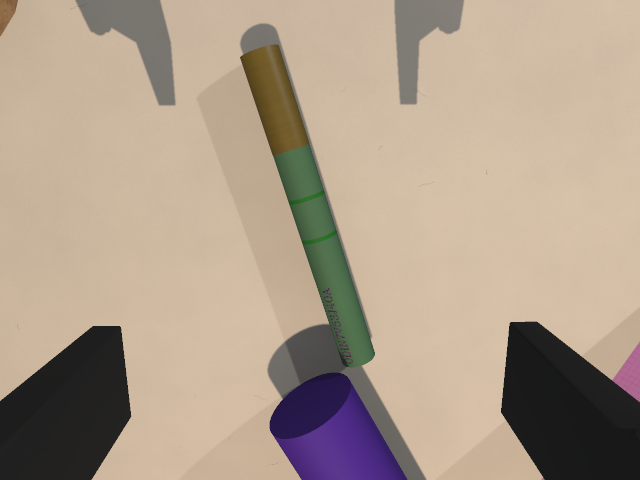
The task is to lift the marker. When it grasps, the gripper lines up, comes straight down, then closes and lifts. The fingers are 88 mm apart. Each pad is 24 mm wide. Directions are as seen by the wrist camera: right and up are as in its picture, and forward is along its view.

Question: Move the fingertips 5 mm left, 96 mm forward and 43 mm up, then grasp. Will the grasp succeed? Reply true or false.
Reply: true

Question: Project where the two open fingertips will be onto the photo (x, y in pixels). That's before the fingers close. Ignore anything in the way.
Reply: (205, 213) and (407, 211)
